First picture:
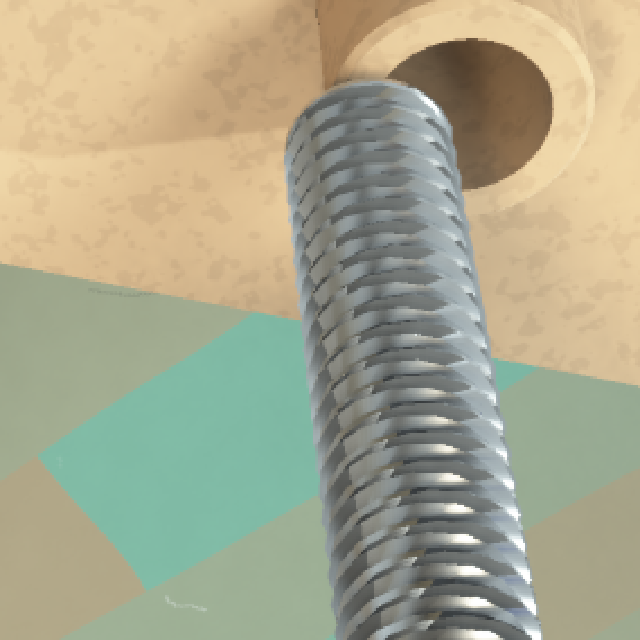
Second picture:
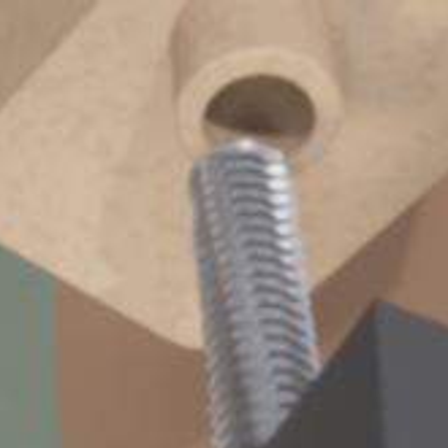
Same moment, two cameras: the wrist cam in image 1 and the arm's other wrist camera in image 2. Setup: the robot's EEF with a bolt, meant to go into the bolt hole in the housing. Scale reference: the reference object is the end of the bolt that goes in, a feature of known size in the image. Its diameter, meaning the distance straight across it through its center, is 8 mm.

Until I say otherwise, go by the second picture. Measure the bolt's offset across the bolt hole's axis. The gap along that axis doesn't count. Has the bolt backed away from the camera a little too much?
Yes
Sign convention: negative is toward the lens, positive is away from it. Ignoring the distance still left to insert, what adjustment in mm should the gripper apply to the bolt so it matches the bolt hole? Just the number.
-4.1
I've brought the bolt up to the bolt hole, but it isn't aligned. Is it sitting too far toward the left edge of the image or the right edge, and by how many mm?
The left edge, 1.9 mm
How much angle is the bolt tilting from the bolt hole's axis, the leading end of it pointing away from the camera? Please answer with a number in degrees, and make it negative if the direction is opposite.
1
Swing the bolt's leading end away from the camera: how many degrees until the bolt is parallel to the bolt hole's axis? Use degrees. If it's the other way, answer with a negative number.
-1
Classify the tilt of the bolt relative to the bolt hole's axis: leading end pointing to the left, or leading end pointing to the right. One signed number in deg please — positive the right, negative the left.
-1
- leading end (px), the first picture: (366, 143)
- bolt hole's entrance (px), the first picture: (461, 117)
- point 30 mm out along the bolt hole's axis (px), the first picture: (529, 578)
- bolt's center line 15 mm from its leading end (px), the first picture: (397, 357)
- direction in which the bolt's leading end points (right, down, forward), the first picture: [-0.03, -0.74, 0.67]
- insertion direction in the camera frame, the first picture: [0.00, -0.74, 0.68]
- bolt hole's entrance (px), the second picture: (258, 121)
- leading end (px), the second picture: (238, 178)
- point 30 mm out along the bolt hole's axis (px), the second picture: (287, 410)
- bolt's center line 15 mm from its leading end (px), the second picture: (255, 311)
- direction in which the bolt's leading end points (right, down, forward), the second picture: [-0.05, -0.78, 0.62]
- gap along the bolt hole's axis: 1.3 mm
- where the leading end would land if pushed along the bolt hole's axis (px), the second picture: (237, 167)
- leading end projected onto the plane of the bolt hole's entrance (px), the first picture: (364, 126)
